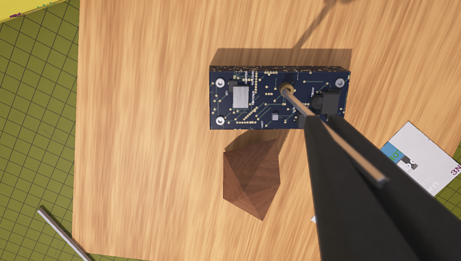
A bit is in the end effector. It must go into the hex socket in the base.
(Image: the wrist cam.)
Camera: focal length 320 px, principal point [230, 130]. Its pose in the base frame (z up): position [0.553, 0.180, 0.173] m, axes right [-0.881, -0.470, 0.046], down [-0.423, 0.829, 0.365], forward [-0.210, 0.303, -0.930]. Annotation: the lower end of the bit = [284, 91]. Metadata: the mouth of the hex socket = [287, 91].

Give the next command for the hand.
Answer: Tilt the bit's back end 4° to the left, pivoting on its leading end. Shift the bit 2.2 mm to the right and 0.6 mm toward the bottom of the picture. Then slide it straight in.
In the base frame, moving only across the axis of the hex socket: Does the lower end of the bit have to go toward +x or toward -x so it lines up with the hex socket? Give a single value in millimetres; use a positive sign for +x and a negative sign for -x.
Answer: -2.2
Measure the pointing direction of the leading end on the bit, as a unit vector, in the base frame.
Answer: [0.06, 0.03, -1.00]
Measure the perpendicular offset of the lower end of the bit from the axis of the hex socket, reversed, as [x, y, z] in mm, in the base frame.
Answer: [-2.2, -0.5, 0.0]
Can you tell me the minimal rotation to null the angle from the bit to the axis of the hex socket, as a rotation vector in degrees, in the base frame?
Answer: [-2, 4, 0]
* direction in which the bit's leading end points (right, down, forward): [-0.12, -0.37, 0.92]
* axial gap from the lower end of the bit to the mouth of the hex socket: 3.5 mm
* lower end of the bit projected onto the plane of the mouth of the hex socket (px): [282, 89]
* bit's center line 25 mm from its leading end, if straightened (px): [296, 107]
